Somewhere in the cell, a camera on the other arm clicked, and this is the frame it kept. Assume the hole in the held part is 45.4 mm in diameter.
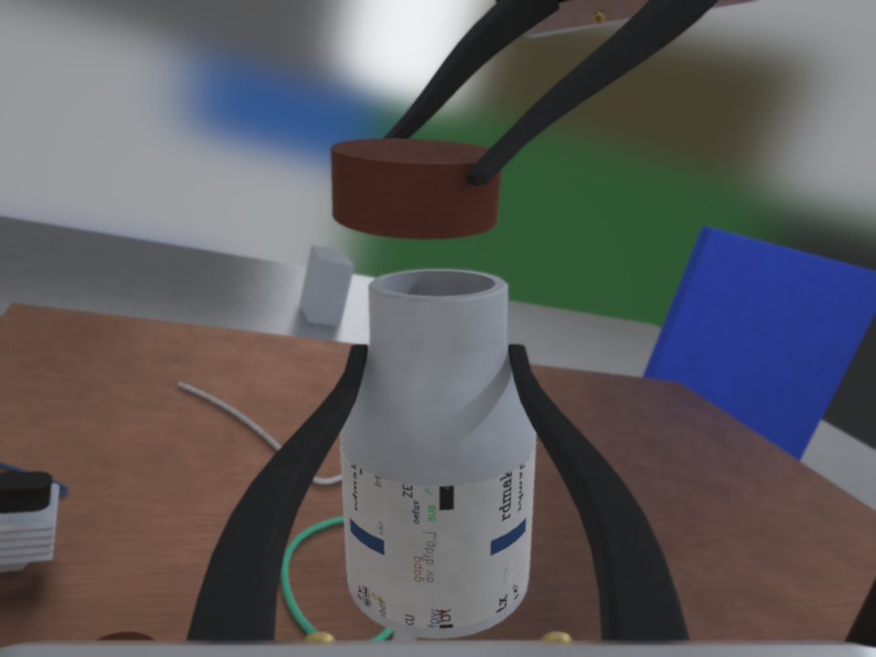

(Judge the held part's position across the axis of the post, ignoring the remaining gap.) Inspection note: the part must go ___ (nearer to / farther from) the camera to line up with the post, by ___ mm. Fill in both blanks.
Farther from, 6.4 mm

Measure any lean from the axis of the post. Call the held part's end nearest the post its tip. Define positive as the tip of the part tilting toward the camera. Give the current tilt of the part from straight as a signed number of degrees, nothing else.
-7

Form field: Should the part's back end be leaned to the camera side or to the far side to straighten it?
The back end should be leaned 7° to the far side.

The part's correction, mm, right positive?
6.9 mm

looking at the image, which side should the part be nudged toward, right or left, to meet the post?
right

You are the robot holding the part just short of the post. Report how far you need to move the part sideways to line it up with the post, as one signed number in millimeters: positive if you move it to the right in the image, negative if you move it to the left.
+6.9 mm

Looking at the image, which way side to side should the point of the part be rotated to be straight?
Right
